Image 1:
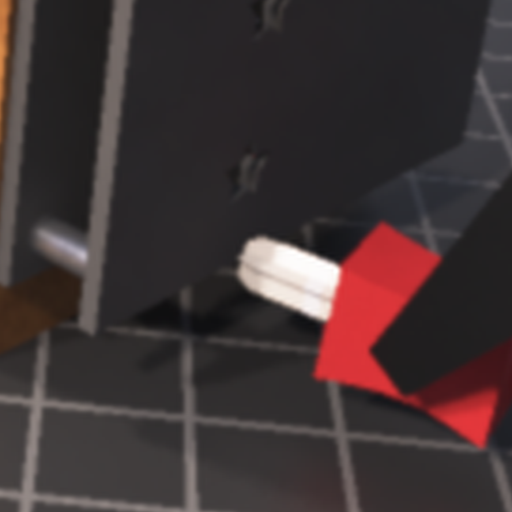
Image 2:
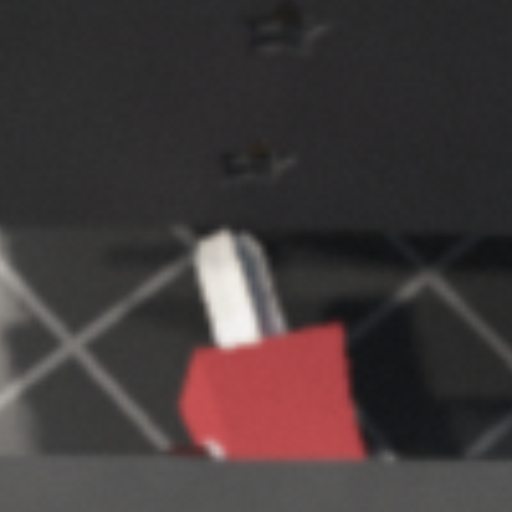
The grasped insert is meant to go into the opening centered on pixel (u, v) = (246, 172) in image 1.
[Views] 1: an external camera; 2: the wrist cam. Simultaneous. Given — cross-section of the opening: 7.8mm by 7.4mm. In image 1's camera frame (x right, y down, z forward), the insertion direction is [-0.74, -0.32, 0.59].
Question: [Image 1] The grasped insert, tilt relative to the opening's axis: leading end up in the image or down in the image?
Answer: Down
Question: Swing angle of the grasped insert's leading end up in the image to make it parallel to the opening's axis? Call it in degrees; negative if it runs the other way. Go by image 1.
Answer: 4
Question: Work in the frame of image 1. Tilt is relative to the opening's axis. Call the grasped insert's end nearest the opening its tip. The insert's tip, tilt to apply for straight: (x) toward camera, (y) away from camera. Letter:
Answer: y
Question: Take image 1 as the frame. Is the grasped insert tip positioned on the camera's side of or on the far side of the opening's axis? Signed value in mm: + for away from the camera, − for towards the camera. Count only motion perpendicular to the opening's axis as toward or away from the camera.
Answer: 3
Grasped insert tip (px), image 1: (245, 257)
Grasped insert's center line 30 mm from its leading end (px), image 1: (474, 349)
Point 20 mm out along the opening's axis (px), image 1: (382, 234)
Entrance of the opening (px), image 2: (253, 164)
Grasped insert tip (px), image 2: (222, 241)
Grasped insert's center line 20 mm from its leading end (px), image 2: (273, 424)
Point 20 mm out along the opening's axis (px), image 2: (266, 353)
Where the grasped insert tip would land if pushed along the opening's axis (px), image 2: (220, 214)
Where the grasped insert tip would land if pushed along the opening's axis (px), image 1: (226, 247)
